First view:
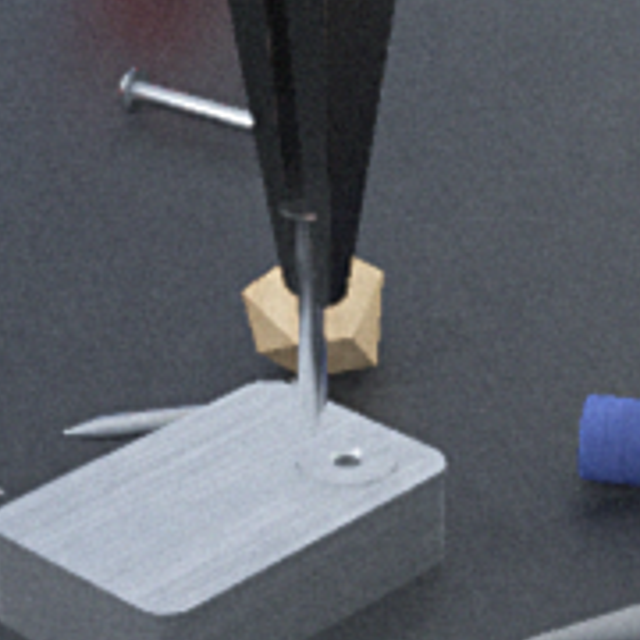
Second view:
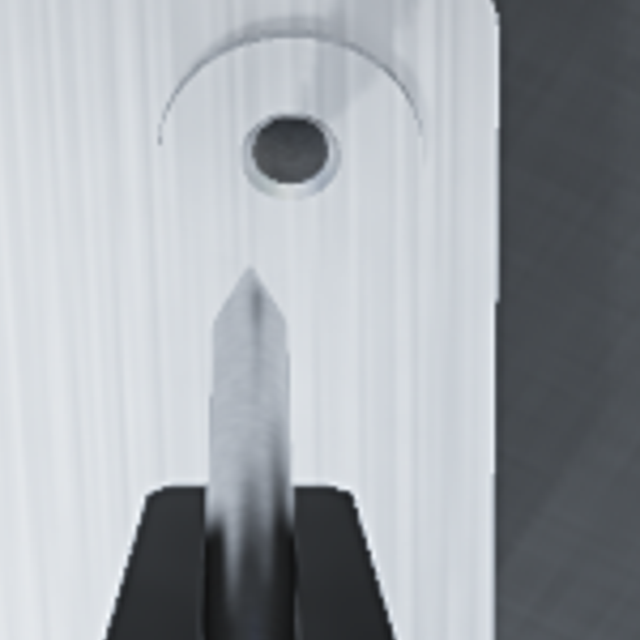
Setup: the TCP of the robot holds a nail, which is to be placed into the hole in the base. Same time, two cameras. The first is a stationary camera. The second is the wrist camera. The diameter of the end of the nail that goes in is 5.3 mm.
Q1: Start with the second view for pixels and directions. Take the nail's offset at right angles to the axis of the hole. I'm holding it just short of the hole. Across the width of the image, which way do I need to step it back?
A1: To the right.

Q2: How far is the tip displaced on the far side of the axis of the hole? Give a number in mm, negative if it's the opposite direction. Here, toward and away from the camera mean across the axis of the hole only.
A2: +6.0

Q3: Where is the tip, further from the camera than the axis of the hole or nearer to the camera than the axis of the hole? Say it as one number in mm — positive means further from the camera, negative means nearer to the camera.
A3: +6.0
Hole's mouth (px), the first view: (347, 458)
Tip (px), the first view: (313, 437)
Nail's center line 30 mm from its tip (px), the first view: (311, 296)
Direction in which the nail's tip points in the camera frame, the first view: [0.03, 0.87, 0.50]
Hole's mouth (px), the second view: (290, 156)
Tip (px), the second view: (250, 271)
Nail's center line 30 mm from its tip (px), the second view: (250, 530)
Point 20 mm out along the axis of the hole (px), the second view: (294, 305)
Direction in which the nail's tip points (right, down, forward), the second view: [0.00, -0.39, 0.92]
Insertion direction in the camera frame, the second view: [0.00, -0.39, 0.92]
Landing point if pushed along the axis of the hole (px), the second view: (250, 229)
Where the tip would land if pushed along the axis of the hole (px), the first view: (314, 464)

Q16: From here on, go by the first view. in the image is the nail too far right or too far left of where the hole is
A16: too far left

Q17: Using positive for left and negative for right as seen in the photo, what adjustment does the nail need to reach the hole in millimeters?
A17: -6.3 mm
